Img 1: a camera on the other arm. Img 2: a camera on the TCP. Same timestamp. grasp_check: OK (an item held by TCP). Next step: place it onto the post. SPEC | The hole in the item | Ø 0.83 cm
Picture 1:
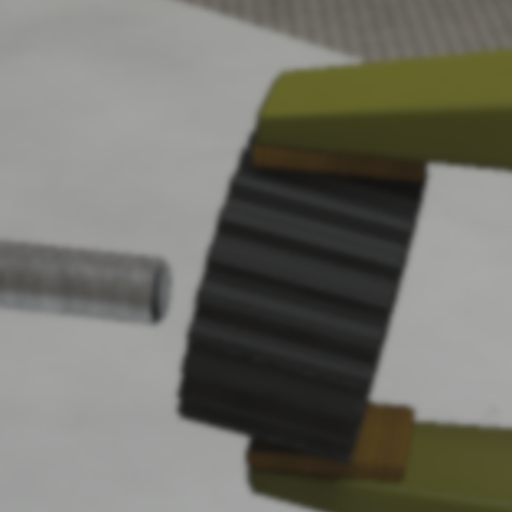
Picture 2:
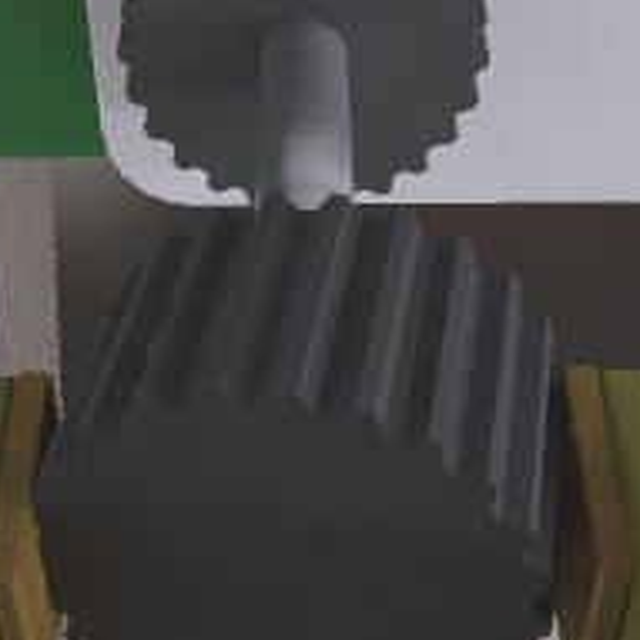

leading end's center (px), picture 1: (220, 272)
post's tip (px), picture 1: (165, 292)
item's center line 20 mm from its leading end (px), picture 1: (387, 318)
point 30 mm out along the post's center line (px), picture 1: (425, 321)
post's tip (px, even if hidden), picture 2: (306, 307)
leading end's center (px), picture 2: (330, 389)
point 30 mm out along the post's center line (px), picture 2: (309, 611)
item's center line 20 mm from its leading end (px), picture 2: (282, 589)
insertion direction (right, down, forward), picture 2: [-0.01, -0.69, 0.72]
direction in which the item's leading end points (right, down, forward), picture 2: [0.16, -0.68, 0.71]
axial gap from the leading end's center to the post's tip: 5.6 mm
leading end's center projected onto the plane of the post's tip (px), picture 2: (328, 341)
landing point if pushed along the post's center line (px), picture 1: (172, 266)
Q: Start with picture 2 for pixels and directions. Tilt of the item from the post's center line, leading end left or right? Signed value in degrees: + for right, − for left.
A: +10
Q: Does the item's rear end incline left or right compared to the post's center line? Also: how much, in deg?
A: left, 10 degrees
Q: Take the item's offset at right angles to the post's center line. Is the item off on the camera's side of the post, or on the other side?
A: the other side
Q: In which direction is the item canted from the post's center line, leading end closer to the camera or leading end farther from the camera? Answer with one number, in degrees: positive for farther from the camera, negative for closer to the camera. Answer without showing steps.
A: 0
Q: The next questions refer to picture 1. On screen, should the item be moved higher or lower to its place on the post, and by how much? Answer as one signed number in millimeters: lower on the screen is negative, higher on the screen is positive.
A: -3.0 mm
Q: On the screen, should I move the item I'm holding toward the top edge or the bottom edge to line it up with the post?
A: bottom
